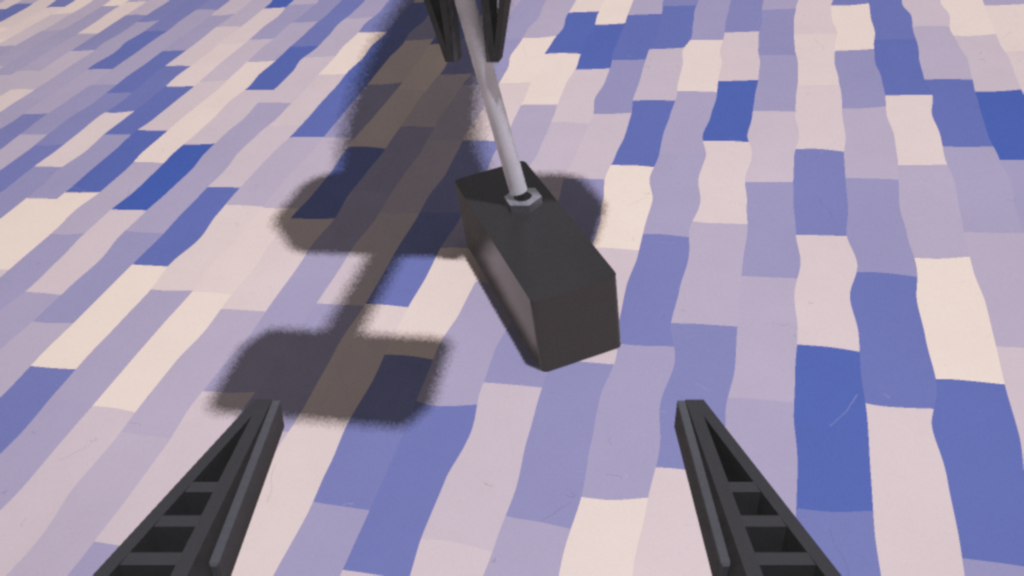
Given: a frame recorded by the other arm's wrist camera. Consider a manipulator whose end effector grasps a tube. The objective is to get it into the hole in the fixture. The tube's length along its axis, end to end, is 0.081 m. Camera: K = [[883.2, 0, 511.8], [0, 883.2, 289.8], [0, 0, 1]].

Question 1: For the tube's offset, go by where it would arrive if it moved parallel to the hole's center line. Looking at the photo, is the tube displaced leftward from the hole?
Yes
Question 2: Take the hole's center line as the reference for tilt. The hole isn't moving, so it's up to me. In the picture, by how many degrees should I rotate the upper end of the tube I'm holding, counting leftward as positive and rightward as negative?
-6.5°
